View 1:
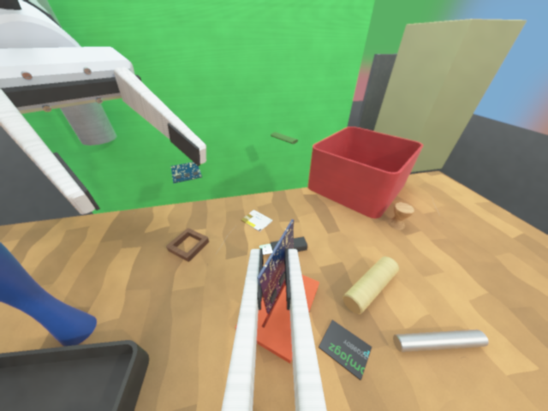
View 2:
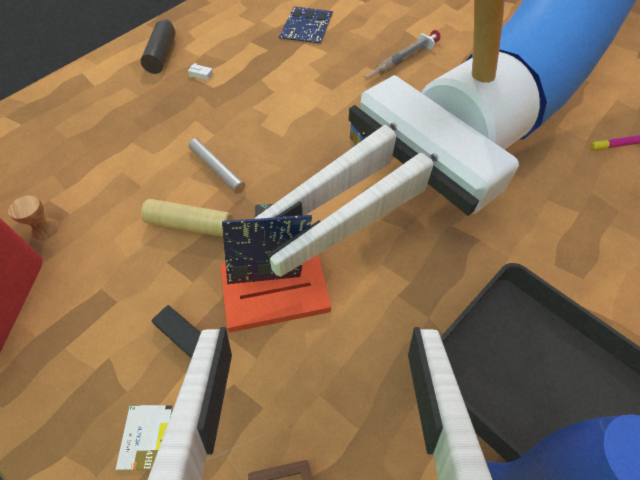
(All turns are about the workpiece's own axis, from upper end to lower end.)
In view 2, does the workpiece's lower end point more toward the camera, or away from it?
away
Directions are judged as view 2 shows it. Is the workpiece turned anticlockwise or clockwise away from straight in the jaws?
clockwise
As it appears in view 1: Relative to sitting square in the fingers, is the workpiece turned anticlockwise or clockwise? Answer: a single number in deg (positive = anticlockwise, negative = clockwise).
-28
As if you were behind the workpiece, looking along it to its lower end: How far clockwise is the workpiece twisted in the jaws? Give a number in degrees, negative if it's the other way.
28
